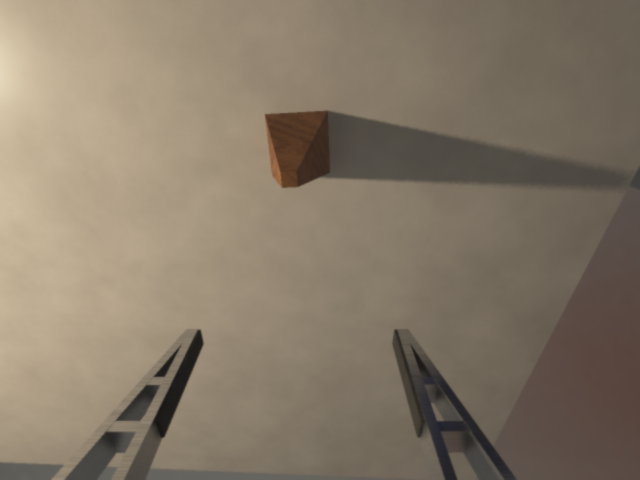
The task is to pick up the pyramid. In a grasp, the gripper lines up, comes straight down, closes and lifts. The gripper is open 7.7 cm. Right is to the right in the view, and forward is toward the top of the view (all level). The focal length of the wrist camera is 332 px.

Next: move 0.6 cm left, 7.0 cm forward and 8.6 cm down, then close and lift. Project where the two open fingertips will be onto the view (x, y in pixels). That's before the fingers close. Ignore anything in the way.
(219, 124) and (362, 125)

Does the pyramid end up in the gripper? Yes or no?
No
